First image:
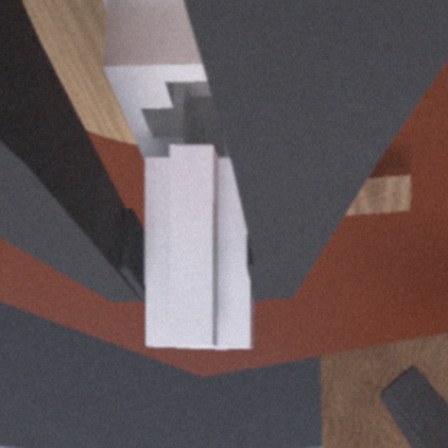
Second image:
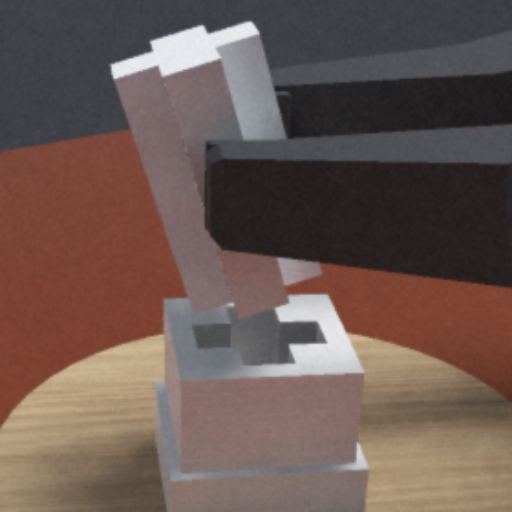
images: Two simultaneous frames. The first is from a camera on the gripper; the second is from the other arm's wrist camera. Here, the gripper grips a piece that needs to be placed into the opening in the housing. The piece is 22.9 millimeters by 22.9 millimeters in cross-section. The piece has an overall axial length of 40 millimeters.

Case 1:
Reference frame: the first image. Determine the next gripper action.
Swing the piece's rear end 17 degrees toward the viewer, pivoting on its tip. Move the piece 1.2 mm to the left and 1.1 mm toward the viewer. Then push it straight in.

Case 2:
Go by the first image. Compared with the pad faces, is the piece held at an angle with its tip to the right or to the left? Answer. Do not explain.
Right
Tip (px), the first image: (202, 165)
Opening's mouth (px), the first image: (198, 122)
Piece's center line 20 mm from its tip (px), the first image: (201, 256)
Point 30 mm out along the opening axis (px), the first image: (194, 244)
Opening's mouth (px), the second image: (259, 334)
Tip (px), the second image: (254, 284)
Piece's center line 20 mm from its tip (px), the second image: (221, 174)
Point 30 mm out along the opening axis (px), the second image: (265, 168)
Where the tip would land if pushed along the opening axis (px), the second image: (252, 336)
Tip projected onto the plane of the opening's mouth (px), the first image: (203, 126)

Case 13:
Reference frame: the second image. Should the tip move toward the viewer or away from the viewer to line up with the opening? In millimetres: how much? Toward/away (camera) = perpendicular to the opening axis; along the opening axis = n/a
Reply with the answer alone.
Away, 1.1 mm

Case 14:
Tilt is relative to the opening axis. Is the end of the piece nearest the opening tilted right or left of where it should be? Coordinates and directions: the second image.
right
